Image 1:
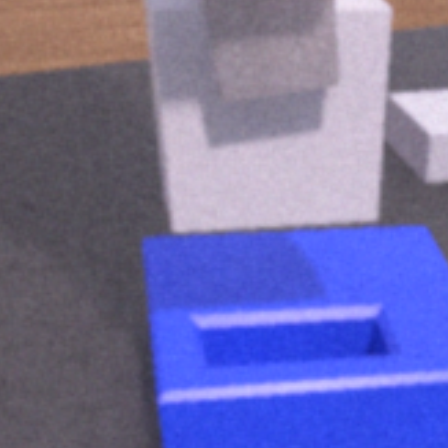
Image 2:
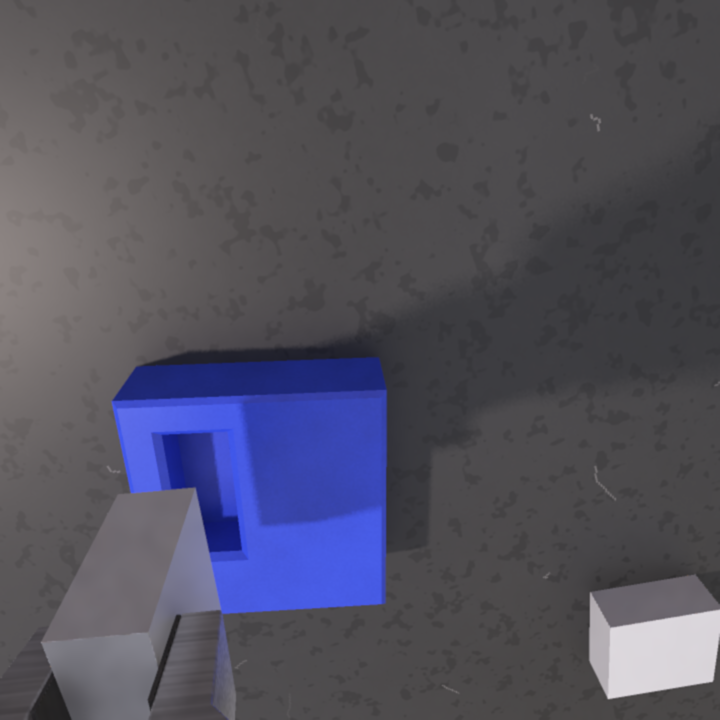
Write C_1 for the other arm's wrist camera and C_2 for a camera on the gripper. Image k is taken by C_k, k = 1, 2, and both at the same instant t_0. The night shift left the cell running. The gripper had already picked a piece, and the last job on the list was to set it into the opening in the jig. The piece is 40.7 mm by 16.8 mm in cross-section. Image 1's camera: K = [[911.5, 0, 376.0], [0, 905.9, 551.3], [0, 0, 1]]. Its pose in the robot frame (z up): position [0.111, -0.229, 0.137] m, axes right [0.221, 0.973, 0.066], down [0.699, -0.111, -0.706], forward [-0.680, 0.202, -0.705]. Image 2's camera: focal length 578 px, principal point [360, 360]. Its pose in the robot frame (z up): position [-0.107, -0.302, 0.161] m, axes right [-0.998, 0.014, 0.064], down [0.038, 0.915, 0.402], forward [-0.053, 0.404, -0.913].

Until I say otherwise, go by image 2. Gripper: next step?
Twist the piece 3 degrees clockwise, as seen from its rear end. Shift the piece 2.2 mm to the right and 4.9 mm further from the camera. Then slide it straight in.
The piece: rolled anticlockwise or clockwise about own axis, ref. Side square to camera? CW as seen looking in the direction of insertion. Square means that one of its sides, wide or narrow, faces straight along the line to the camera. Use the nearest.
anticlockwise
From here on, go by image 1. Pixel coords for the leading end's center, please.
[269, 208]
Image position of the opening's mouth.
[295, 335]
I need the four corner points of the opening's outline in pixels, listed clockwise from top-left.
[199, 320], [375, 309], [393, 350], [206, 363]
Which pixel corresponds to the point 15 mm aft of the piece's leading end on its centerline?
[268, 132]
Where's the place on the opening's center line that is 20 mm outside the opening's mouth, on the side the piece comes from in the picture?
[295, 253]
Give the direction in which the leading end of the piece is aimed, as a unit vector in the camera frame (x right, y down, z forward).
[-0.07, 0.71, 0.71]
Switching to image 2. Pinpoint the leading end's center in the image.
[174, 562]
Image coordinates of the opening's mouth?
[202, 499]
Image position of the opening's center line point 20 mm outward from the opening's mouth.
[188, 549]
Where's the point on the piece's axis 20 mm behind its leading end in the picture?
[151, 633]
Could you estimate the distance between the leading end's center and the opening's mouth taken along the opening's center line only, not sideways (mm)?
30.4 mm
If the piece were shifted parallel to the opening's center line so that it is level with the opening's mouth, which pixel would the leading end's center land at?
[199, 484]
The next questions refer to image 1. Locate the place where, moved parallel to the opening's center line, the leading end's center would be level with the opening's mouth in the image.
[272, 337]
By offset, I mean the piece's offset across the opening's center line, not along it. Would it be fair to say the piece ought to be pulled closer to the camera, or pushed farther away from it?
pushed
